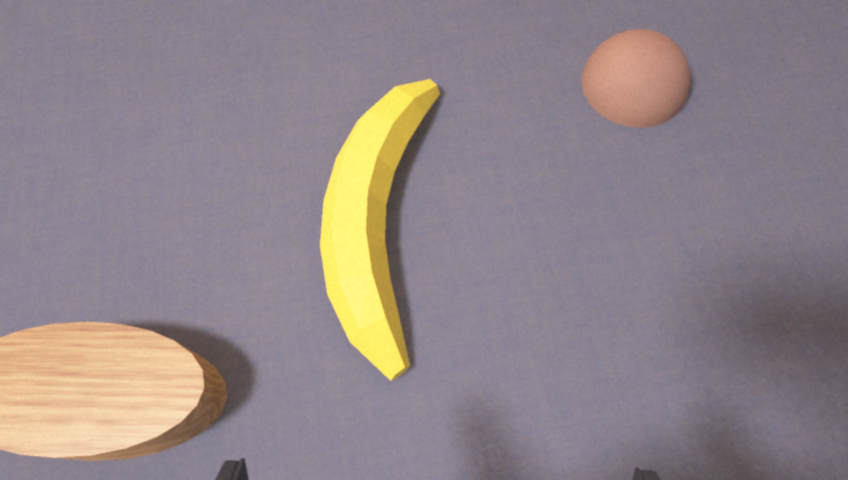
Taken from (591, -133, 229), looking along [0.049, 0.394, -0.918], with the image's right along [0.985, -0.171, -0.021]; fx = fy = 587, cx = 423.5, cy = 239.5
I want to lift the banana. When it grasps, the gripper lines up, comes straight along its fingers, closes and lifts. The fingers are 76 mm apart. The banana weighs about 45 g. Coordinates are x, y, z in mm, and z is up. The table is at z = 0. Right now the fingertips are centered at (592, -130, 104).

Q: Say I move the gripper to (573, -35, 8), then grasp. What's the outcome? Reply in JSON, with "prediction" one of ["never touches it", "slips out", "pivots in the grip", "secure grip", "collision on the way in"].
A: {"prediction": "secure grip"}

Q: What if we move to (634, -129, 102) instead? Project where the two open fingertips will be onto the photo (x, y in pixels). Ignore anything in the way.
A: (453, 428) and (827, 436)
